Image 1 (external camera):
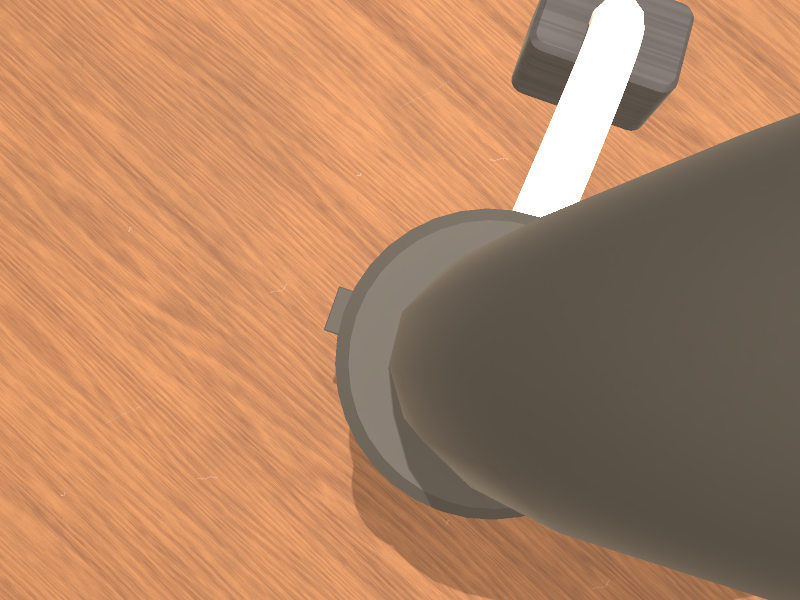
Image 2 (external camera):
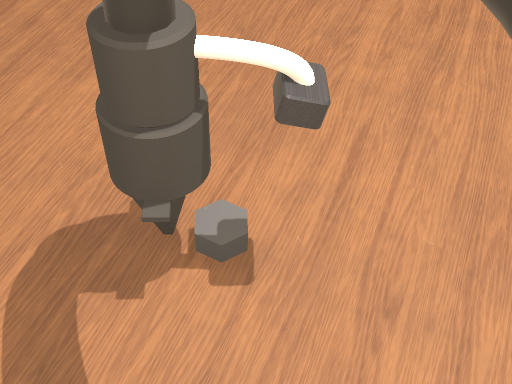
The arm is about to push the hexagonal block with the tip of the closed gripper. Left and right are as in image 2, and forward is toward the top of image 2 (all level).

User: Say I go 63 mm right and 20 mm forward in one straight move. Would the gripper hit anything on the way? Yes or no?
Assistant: Yes
